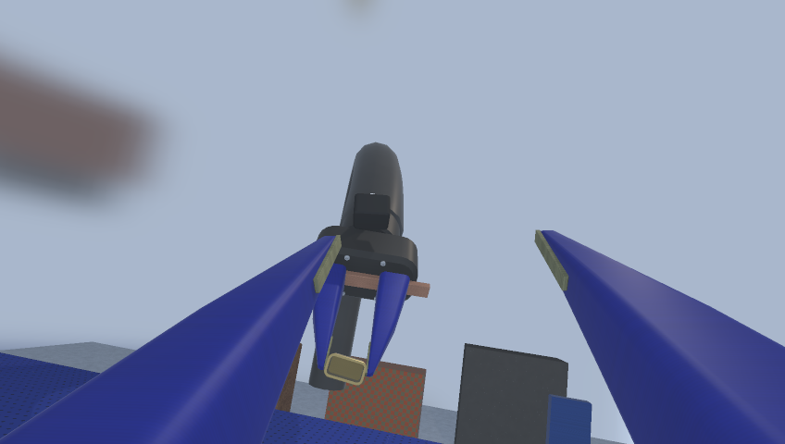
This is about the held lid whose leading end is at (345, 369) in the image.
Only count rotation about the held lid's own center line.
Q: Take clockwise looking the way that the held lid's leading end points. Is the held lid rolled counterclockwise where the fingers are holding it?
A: Yes
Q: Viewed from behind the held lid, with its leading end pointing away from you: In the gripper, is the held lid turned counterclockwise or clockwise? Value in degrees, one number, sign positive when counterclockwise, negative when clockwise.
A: 8
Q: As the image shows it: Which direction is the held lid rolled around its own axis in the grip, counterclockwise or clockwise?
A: Clockwise
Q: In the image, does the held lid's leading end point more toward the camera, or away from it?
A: Toward
